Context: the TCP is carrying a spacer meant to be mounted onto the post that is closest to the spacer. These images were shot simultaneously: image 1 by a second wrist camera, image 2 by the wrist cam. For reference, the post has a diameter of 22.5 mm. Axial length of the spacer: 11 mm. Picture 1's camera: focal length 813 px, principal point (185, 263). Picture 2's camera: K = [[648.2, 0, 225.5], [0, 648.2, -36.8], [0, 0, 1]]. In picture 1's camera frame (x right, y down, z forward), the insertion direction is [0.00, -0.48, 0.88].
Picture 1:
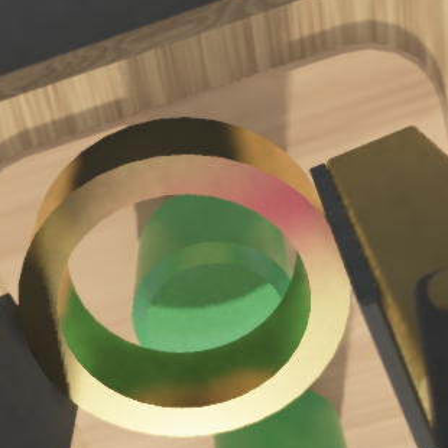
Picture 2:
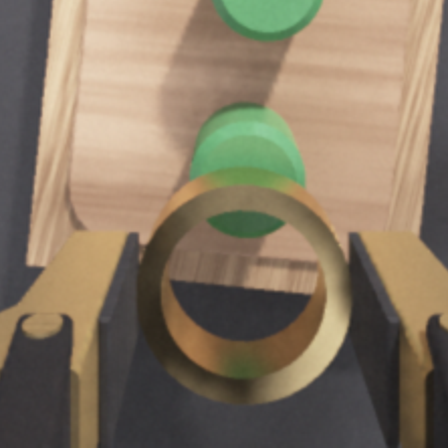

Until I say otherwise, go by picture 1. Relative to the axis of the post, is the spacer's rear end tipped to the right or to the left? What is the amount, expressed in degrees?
1.4° right
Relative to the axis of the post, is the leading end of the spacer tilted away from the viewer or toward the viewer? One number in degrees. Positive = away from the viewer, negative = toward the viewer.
-1.2
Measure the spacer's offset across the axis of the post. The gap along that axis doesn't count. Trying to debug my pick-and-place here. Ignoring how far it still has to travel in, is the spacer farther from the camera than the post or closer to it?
Closer
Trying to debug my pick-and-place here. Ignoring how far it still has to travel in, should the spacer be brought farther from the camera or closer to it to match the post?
Farther
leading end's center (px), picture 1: (182, 259)
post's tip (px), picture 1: (216, 324)
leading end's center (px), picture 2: (242, 265)
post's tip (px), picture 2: (248, 183)
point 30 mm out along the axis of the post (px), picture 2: (255, 253)
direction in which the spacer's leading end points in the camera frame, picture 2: [0.01, 0.03, 1.00]
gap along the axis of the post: 5.0 mm
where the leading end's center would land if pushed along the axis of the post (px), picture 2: (242, 253)
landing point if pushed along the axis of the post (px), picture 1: (182, 240)
